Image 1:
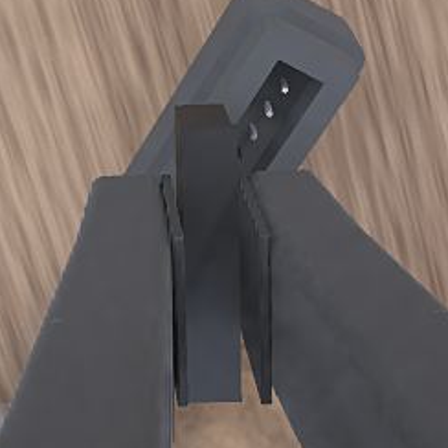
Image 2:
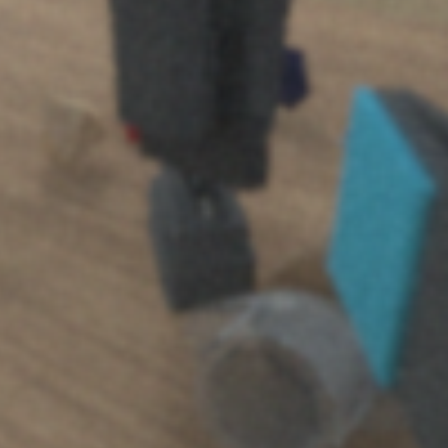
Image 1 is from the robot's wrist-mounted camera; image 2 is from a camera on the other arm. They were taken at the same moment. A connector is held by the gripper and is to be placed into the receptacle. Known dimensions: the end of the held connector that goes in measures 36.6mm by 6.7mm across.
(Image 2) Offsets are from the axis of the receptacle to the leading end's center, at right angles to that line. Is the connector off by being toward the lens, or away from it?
Toward the lens, 7.0 mm.

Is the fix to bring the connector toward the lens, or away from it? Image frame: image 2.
Away from the lens, 7.0 mm.

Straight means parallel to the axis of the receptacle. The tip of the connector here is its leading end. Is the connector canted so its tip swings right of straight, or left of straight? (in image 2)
Right

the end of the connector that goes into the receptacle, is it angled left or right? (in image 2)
right

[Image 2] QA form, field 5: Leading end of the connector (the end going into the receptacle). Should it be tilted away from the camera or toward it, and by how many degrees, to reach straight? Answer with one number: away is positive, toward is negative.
6.1°
